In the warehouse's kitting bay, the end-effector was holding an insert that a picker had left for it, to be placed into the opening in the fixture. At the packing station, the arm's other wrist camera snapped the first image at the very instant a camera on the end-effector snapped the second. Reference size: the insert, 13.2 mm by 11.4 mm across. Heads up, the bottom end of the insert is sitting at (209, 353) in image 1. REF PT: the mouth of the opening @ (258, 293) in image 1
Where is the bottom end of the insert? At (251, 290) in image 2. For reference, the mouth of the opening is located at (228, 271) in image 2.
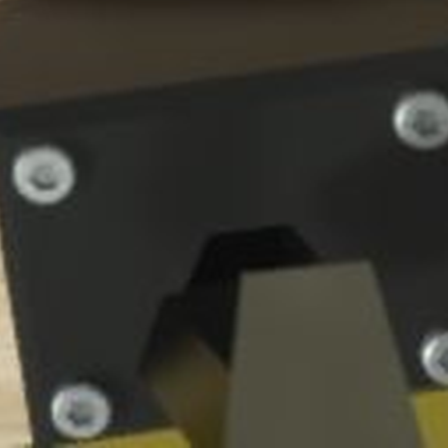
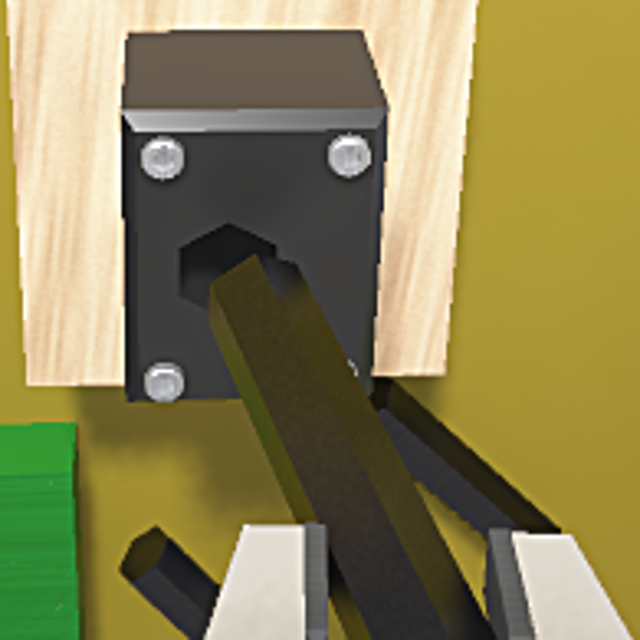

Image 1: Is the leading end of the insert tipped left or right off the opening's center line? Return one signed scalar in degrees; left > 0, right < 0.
+12
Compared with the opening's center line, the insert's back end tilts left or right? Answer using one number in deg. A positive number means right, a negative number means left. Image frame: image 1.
+12
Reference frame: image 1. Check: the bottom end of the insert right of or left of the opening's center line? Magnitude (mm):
Left, 5.1 mm
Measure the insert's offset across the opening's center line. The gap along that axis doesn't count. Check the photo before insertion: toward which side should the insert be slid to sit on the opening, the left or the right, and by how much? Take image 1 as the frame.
The right, 5.1 mm
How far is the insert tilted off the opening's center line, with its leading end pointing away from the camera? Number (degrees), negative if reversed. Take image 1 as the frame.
+17
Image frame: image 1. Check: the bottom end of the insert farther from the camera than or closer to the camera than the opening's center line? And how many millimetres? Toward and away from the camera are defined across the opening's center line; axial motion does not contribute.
Closer, 2.4 mm
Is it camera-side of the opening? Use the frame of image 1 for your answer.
Yes.
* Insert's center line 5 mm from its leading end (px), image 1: (222, 368)
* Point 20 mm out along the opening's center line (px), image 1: (280, 424)
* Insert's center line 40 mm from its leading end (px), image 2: (387, 569)
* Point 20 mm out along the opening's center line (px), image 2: (235, 366)
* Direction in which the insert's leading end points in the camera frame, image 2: [-0.36, -0.52, 0.77]
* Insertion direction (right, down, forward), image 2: [-0.08, -0.36, 0.93]
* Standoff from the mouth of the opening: 12.1 mm
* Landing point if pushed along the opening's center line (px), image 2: (246, 237)
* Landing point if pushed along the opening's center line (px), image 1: (199, 278)
